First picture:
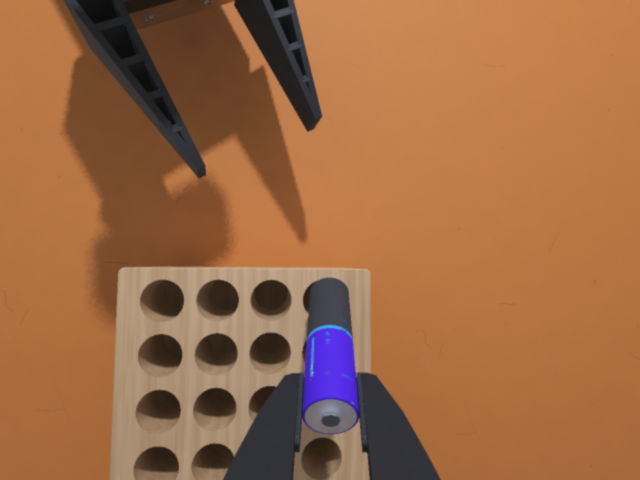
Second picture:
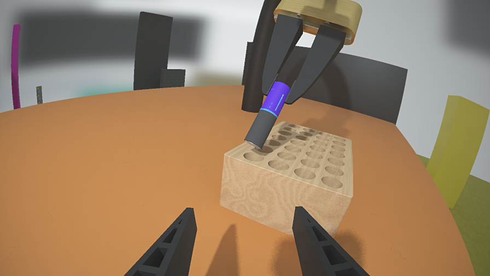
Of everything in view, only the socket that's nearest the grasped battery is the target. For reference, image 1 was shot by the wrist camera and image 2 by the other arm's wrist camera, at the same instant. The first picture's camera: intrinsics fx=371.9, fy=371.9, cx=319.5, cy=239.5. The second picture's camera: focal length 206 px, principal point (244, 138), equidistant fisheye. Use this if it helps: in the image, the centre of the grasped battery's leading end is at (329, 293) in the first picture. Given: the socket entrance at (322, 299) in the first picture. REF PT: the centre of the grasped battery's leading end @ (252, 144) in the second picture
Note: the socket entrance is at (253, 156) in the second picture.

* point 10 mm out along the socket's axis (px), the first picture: (325, 301)
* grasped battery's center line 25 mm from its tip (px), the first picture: (329, 329)
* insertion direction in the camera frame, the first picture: [-0.13, 0.06, 0.99]
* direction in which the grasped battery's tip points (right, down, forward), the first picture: [0.02, -0.48, 0.88]
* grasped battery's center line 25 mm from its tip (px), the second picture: (264, 121)
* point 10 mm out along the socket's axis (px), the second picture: (255, 147)
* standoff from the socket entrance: 13.4 mm
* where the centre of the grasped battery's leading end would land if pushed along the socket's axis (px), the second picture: (250, 157)
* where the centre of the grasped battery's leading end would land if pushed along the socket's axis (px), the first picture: (325, 290)

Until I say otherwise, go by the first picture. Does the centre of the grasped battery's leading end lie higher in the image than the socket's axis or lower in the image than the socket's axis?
higher

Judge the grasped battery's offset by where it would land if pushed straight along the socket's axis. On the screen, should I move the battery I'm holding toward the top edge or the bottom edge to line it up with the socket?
bottom

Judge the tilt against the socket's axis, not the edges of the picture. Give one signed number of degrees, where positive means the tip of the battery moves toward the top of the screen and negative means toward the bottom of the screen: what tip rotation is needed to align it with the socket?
-32

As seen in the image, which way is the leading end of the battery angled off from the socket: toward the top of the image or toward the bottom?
top

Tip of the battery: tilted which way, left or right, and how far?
7° to the right

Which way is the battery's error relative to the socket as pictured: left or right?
Right
